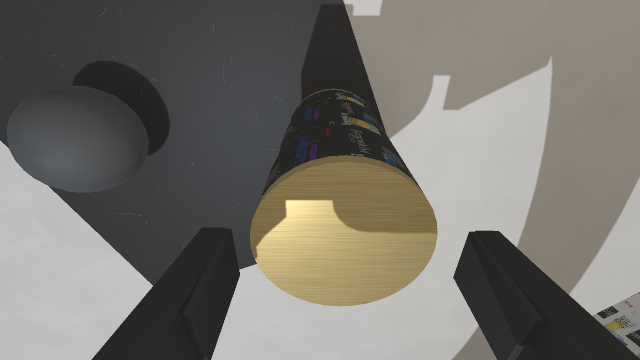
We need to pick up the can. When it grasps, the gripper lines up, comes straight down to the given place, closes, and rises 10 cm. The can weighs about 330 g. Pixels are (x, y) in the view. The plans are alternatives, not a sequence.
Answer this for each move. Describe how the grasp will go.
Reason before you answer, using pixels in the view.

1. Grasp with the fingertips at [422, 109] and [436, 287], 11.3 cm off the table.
Way in: clear.
The fingers overlap it by 0.9 cm from their tips.
They meet a corner or a slope.
That's too steep for friction to hold.
Answer: It slips out as the fingers close.

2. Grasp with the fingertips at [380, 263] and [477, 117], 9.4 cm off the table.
Way in: clear.
The fingers overlap it by 2.8 cm from their tips.
They meet a corner or a slope.
That's too steep for friction to hold.
Answer: It slips out as the fingers close.
